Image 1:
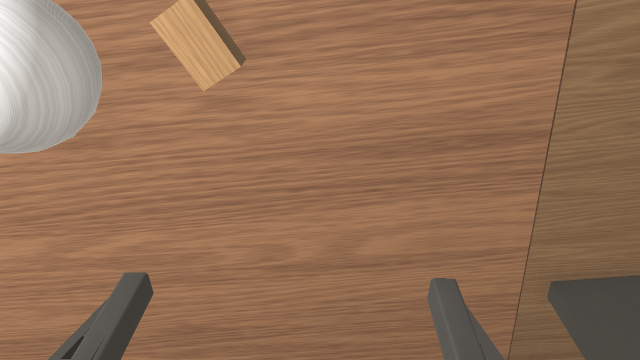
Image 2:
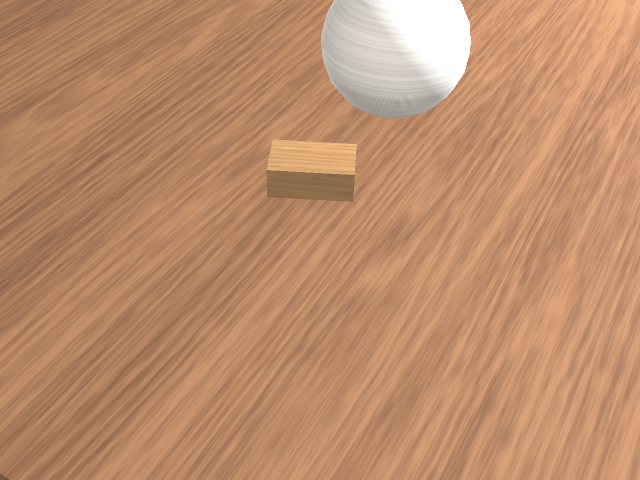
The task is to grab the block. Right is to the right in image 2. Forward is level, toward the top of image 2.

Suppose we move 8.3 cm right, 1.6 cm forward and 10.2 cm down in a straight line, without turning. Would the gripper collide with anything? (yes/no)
yes
